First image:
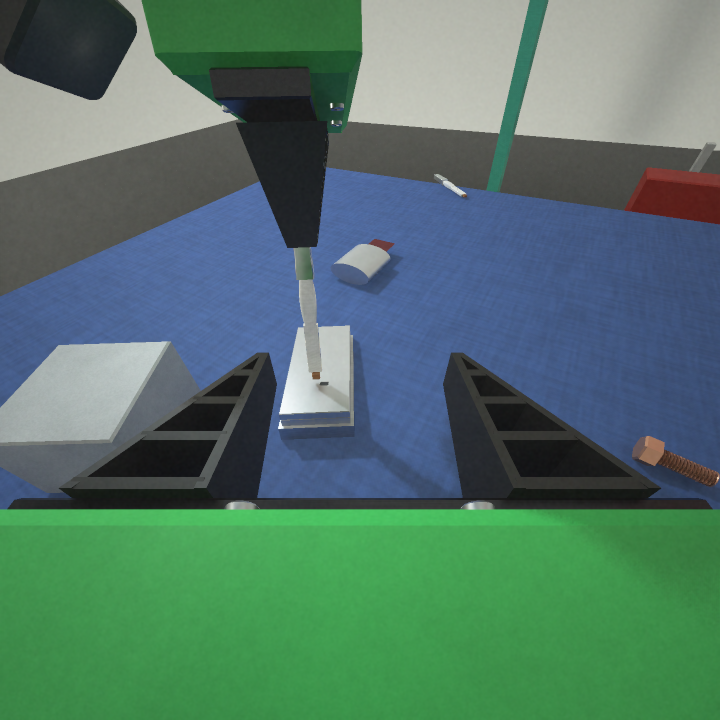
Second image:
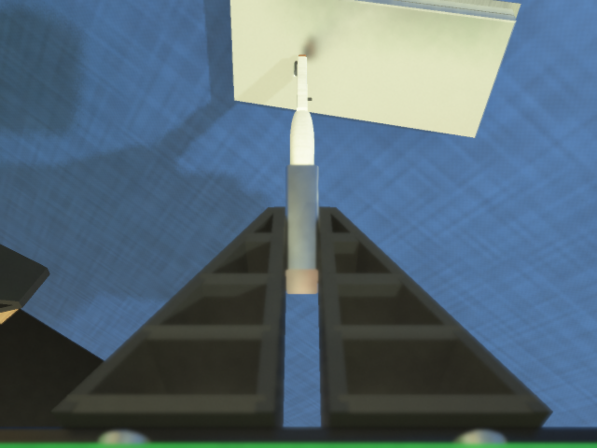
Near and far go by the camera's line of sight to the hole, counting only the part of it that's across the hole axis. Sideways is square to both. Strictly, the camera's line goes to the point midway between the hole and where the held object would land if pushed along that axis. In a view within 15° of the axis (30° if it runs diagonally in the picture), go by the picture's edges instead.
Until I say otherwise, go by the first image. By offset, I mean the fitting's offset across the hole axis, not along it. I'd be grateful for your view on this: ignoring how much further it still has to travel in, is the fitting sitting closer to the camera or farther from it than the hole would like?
farther
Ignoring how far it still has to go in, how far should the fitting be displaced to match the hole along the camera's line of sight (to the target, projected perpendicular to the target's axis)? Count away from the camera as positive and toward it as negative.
-2.2 mm
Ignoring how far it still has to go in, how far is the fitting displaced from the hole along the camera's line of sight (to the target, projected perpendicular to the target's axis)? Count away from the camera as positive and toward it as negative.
+2.2 mm
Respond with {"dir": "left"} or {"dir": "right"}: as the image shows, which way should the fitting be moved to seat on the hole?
{"dir": "right"}
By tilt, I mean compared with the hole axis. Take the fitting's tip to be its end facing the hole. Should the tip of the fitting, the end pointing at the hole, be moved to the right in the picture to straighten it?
Yes
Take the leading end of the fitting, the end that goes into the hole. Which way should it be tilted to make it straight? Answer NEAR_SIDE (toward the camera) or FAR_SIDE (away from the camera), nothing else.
FAR_SIDE
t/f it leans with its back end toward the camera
false
